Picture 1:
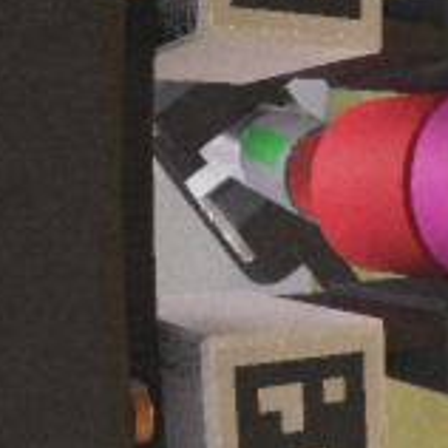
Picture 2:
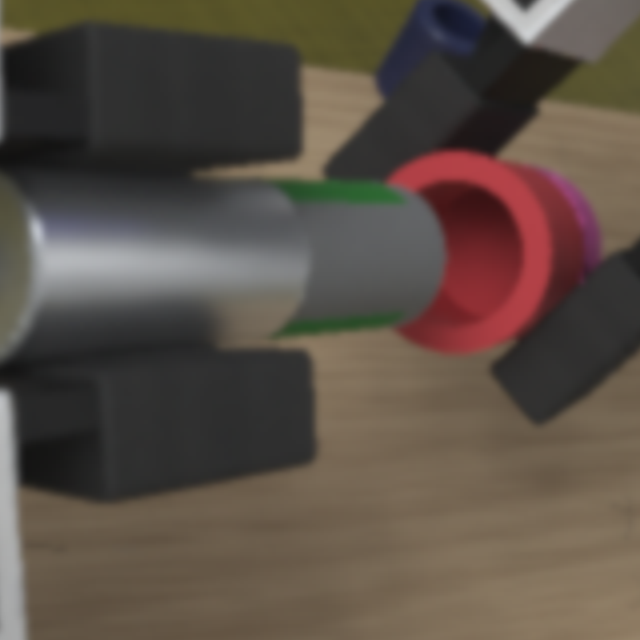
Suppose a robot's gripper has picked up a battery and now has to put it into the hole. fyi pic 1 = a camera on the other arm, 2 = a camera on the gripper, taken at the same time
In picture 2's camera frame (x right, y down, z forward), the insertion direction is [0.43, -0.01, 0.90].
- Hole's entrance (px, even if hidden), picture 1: (384, 185)
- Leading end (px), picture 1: (331, 175)
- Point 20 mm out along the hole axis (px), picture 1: (301, 186)
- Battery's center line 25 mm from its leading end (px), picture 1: (274, 151)
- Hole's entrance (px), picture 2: (452, 253)
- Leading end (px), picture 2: (386, 255)
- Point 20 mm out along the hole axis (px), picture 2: (388, 256)
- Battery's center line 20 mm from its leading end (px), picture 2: (253, 258)
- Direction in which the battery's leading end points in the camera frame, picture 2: [0.64, 0.00, 0.77]
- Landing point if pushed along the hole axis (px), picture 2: (433, 253)
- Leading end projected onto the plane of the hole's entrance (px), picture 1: (394, 173)

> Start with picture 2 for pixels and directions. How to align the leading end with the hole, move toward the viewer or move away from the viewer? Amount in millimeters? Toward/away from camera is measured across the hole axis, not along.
2.2 mm toward

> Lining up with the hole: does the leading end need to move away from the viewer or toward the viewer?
Toward

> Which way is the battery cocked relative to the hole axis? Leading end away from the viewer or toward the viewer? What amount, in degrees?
15° toward

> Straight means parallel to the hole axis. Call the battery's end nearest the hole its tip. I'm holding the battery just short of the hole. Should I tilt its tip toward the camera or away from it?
Away from the camera.

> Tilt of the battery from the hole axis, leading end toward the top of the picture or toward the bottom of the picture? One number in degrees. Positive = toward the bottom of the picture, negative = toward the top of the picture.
1
